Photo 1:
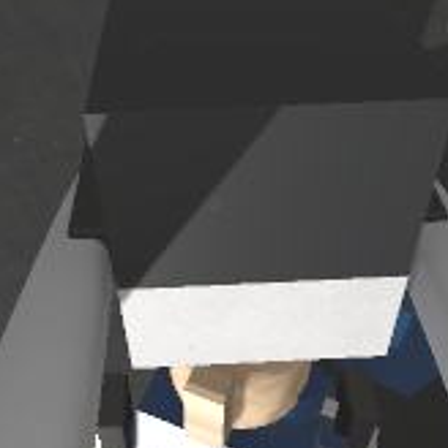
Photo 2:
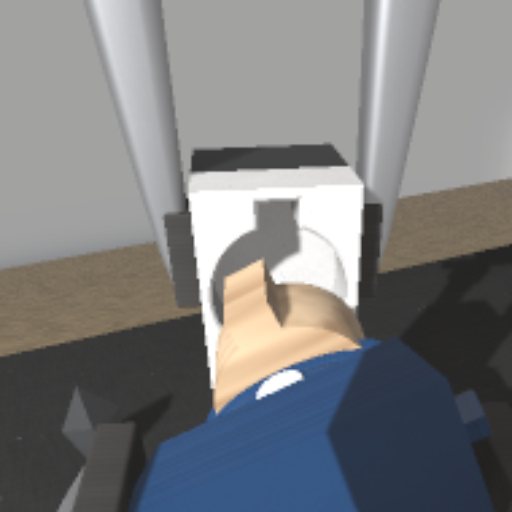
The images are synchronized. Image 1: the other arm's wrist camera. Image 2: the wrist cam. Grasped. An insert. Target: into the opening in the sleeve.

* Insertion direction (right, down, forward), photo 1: [-0.03, -0.77, -0.64]
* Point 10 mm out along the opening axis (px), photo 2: [285, 315]
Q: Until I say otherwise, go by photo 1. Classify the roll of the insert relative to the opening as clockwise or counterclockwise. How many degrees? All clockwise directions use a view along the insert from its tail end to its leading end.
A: 25 degrees counterclockwise
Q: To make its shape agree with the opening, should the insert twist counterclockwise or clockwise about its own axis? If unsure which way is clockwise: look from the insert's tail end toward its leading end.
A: Clockwise
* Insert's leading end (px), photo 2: [290, 350]
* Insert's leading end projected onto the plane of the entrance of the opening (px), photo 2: [281, 310]
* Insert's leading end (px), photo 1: [243, 308]
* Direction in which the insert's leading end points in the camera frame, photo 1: [0.01, -0.75, -0.66]
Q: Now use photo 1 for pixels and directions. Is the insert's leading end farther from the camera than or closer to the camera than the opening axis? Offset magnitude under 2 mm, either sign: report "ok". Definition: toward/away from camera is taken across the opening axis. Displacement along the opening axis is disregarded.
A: Farther
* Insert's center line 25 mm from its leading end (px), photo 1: [238, 374]
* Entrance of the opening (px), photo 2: [280, 297]
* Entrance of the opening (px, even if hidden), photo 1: [245, 248]
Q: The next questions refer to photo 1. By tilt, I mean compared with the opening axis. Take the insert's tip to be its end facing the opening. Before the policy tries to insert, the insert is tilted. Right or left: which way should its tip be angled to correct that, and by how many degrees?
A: Left, 2 degrees
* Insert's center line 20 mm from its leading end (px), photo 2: [298, 404]
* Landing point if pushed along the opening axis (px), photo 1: [244, 235]
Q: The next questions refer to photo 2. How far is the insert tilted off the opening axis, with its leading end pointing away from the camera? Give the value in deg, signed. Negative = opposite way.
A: -1
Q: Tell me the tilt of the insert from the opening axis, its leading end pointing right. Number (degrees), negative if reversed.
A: 2
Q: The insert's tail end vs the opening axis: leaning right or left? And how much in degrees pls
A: 2 degrees left
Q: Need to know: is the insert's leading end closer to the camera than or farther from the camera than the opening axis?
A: Farther
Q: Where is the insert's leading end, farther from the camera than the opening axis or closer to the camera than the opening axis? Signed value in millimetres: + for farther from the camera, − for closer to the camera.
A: 3.0
